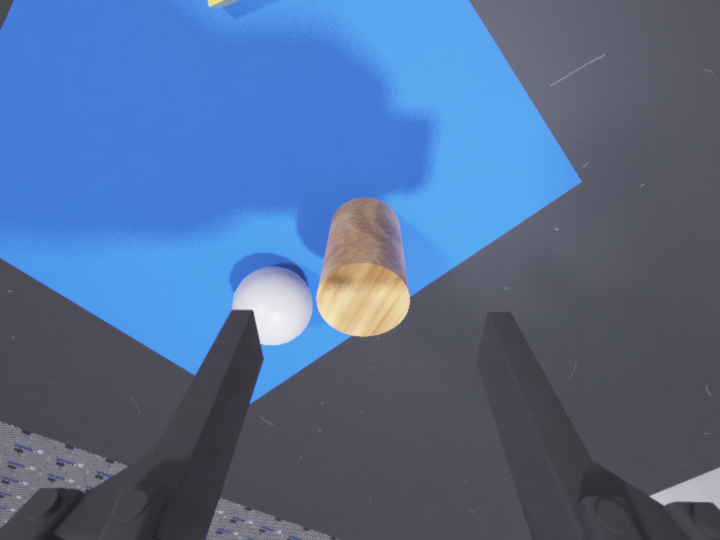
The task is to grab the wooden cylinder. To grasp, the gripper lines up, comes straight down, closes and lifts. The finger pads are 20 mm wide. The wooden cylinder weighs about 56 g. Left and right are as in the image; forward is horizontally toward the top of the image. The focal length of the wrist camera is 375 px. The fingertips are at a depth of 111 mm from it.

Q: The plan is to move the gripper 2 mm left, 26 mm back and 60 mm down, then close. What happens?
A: It's held firmly, and lifts cleanly.
